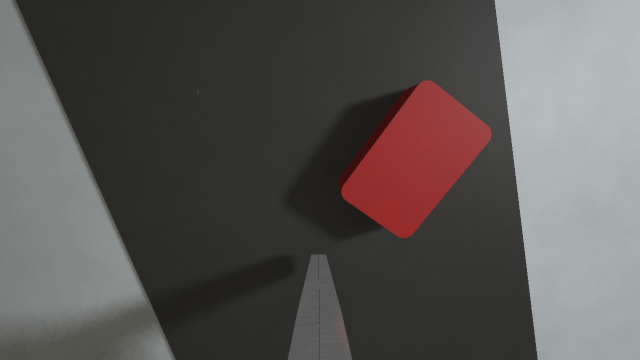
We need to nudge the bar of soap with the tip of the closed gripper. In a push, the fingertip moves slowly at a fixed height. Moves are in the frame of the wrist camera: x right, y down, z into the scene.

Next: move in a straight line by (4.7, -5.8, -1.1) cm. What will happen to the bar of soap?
It slides along with almost no turn.

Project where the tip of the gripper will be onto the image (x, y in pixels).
(394, 175)

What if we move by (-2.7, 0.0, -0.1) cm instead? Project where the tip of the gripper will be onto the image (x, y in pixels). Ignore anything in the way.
(278, 263)
